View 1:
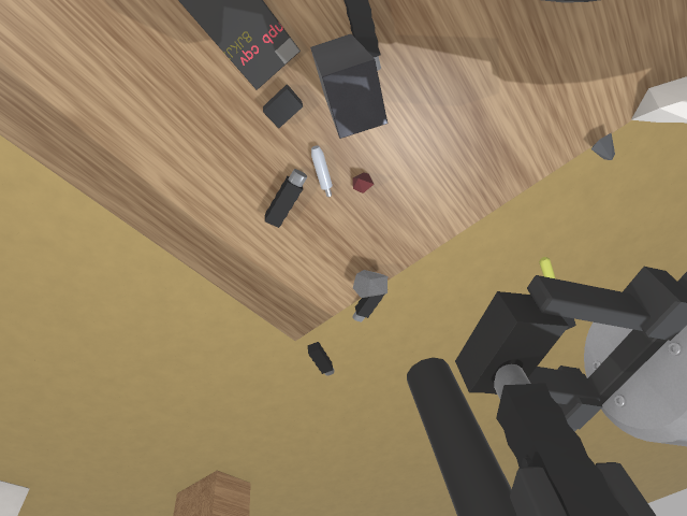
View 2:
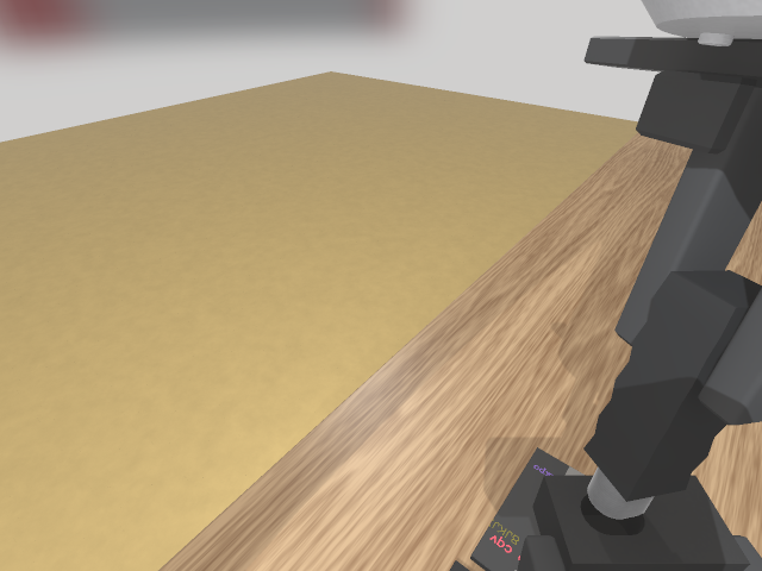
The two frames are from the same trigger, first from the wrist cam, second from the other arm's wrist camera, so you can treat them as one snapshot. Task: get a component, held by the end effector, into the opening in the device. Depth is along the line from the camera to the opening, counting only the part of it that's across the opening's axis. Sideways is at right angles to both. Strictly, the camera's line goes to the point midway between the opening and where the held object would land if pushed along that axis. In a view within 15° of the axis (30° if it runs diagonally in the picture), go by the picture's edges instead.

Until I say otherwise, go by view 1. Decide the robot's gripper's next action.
Swing the component's tail end 10° farther from the camera, pivoting on its tip. Roll it 15° clockwise, as seen from its tail end. Shift the component 0.8 mm right and 1.7 mm farther from the camera. Then slide it straight in.
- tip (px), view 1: [507, 377]
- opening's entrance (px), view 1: [507, 372]
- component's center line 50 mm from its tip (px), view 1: [579, 514]
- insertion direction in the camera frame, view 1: [-0.14, -0.60, 0.79]
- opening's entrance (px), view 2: [612, 513]
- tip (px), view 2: [615, 499]
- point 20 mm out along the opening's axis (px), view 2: [639, 467]
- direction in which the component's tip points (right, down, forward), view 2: [-0.12, 0.88, 0.47]
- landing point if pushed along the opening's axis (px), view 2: [611, 506]
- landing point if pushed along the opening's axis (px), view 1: [503, 370]
